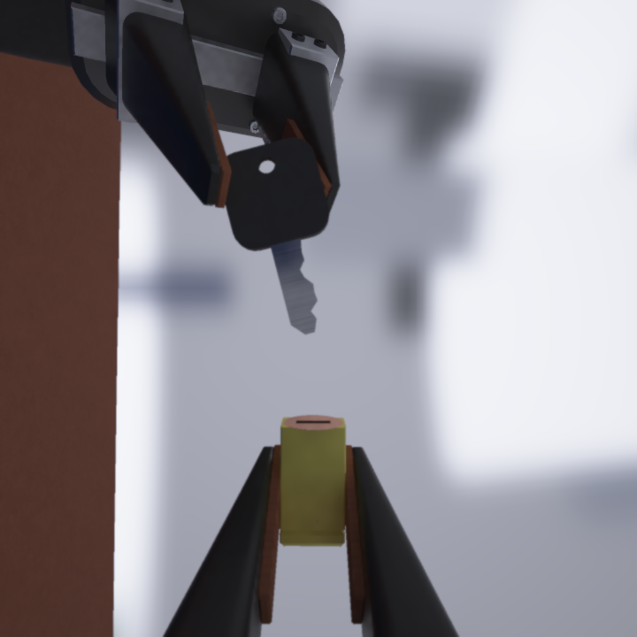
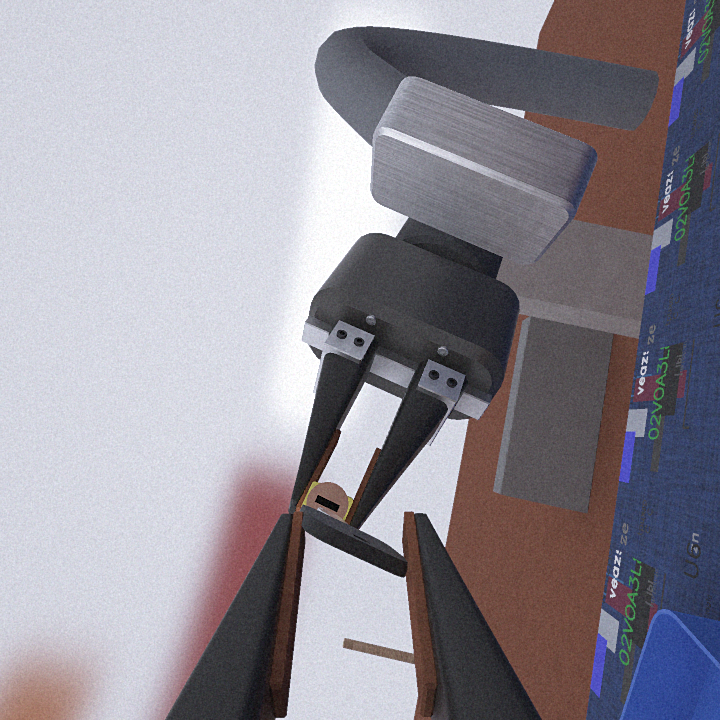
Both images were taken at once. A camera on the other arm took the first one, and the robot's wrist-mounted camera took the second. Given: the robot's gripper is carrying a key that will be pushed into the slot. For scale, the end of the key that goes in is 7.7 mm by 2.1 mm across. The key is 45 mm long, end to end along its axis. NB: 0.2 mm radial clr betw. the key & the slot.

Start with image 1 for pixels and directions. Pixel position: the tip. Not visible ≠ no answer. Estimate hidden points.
(310, 333)
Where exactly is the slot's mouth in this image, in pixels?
(313, 422)
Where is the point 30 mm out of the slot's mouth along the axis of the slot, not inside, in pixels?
(314, 293)
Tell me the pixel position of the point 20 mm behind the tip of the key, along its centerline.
(288, 251)
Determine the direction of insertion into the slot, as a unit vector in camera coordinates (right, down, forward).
[-0.01, 1.00, 0.01]
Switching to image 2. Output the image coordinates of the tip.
(324, 512)
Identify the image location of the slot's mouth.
(327, 503)
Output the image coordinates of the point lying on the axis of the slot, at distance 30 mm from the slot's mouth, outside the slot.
(321, 506)
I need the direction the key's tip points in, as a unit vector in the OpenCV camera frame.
[-0.24, 0.13, 0.96]
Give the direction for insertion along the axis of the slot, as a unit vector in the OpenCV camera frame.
[-0.01, 0.26, 0.97]
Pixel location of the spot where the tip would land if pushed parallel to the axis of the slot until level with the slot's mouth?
(327, 509)
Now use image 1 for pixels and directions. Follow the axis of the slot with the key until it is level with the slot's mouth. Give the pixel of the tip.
(309, 420)
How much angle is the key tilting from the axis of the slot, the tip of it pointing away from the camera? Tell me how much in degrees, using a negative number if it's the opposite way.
-1
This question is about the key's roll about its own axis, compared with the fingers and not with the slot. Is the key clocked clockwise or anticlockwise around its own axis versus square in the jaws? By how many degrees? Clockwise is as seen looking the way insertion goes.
26° clockwise
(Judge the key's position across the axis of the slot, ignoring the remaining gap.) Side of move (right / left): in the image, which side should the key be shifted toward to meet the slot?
Right
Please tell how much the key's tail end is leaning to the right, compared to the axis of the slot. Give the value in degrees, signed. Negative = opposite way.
-15
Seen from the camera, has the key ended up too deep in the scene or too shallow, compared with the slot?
Too deep
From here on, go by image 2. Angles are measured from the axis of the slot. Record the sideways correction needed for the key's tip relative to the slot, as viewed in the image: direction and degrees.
Right, 13°
